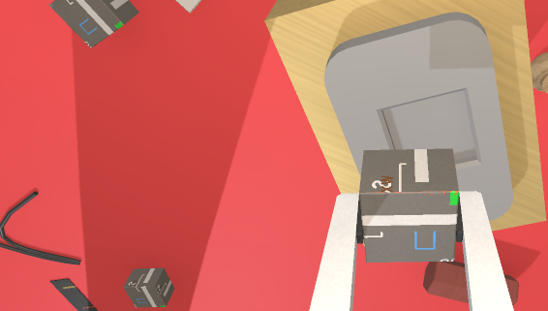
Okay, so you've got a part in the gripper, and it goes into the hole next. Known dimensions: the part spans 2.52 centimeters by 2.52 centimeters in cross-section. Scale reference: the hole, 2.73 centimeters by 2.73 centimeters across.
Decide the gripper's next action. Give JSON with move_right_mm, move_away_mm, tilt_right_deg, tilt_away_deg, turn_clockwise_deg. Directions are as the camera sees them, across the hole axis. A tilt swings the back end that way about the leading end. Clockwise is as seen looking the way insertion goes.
{"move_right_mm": 7.9, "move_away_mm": 0.1, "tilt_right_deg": 0, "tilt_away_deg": 0, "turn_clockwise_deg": -14}

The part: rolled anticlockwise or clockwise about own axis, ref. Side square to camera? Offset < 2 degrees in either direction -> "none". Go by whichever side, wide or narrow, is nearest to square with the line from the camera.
none

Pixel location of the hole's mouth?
(431, 137)

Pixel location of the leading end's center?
(408, 184)

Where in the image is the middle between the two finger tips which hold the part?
(409, 196)

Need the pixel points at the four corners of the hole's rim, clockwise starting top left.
(381, 112), (463, 92), (477, 161), (402, 178)

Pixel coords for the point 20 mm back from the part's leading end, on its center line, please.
(409, 229)

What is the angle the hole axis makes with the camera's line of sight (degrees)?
31 degrees

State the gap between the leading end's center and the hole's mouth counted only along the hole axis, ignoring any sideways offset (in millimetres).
25.9 mm

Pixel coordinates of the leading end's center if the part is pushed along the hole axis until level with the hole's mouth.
(408, 139)
